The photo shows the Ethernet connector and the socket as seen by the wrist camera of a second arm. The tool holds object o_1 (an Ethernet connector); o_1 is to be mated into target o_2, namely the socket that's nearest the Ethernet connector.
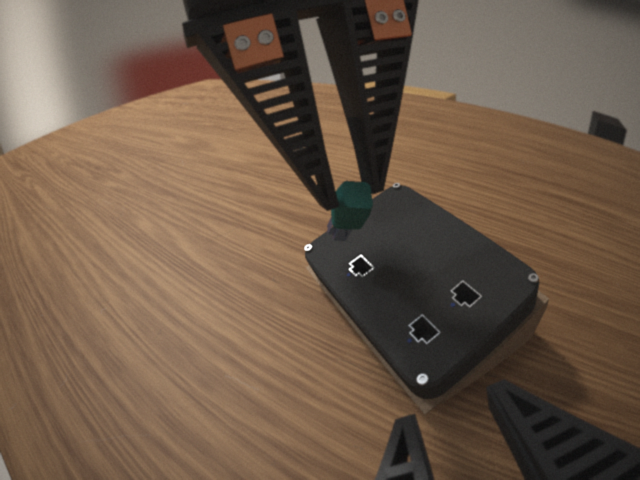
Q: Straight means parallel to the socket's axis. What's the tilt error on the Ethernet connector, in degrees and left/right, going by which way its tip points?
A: 25° left
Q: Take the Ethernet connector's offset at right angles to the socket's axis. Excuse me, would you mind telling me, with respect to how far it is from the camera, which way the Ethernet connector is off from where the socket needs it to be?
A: Too far from the camera
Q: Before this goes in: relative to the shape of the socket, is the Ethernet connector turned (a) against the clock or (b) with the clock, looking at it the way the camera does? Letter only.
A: b
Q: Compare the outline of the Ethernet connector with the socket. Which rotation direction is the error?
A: Clockwise
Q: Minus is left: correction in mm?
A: 3.0 mm
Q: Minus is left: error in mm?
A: -3.0 mm
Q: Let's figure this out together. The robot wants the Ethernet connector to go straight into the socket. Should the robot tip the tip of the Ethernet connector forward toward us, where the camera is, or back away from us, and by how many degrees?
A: Forward toward us, 29 degrees.
